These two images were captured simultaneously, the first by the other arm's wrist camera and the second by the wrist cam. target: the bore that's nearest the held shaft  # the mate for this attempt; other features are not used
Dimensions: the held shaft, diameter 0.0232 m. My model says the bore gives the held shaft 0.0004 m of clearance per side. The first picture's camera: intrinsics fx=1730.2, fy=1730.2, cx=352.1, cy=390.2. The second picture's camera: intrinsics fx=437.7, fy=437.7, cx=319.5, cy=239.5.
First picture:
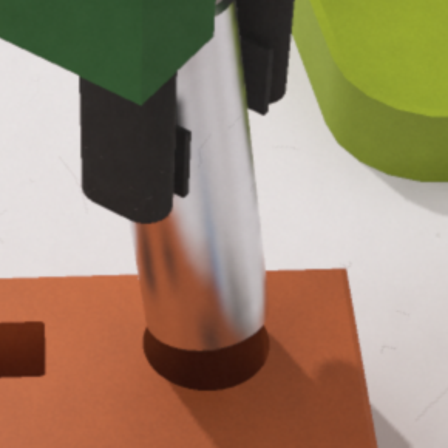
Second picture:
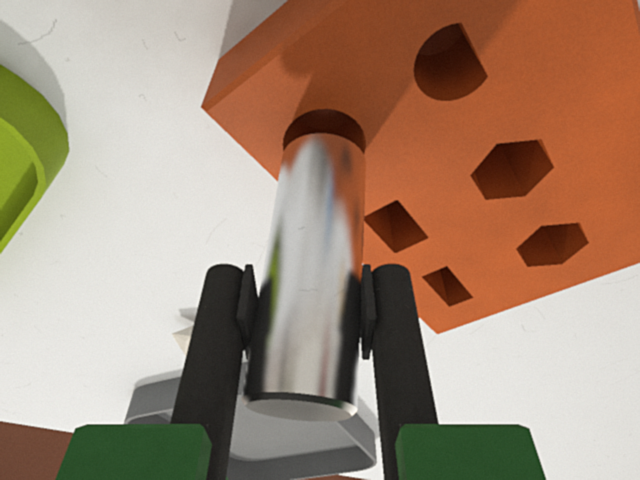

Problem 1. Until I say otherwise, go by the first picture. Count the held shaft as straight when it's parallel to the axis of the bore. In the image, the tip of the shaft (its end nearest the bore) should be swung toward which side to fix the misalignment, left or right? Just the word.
left

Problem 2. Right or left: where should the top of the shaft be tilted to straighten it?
right

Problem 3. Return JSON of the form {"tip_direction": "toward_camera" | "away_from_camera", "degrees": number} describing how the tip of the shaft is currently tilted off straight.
{"tip_direction": "toward_camera", "degrees": 11}

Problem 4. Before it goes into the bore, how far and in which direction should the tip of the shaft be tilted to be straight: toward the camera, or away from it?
11° away from the camera
